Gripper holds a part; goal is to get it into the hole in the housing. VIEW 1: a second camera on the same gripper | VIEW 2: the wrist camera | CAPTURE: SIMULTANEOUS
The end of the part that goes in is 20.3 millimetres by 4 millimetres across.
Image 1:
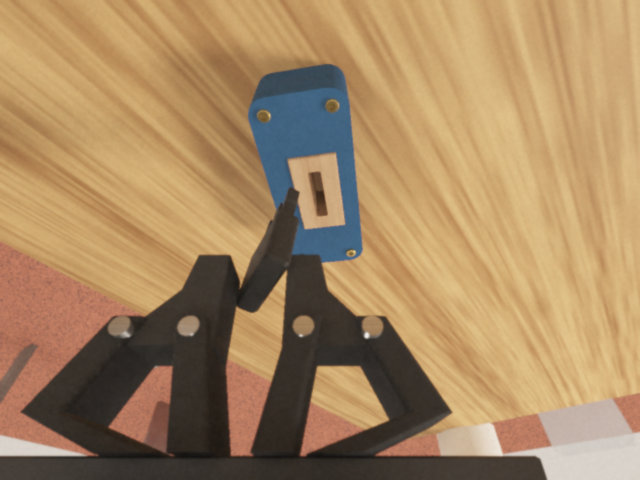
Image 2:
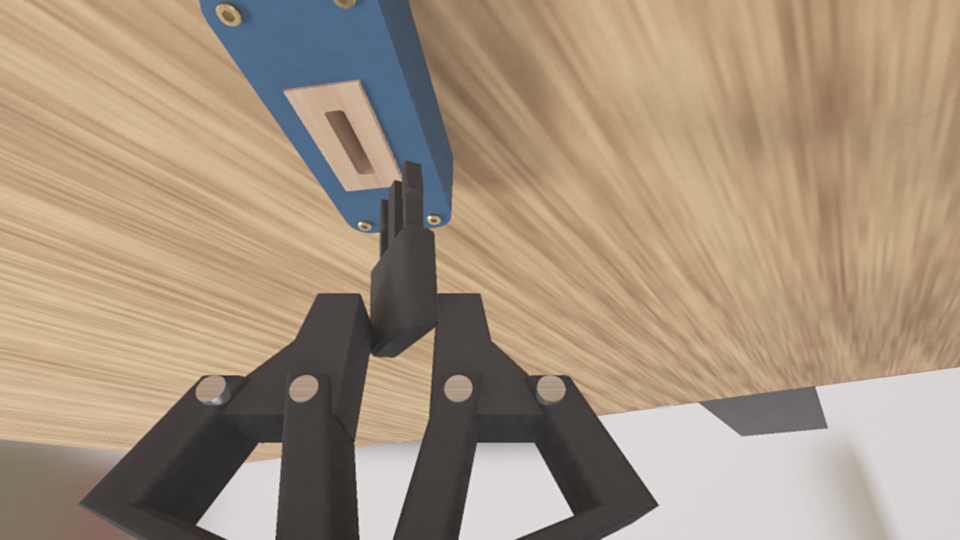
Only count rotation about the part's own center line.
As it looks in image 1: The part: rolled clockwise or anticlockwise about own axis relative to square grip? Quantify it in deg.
29° clockwise
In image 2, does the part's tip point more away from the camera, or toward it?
Away
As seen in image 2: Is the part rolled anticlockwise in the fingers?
No
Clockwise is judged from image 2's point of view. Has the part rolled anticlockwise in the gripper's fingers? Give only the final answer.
No
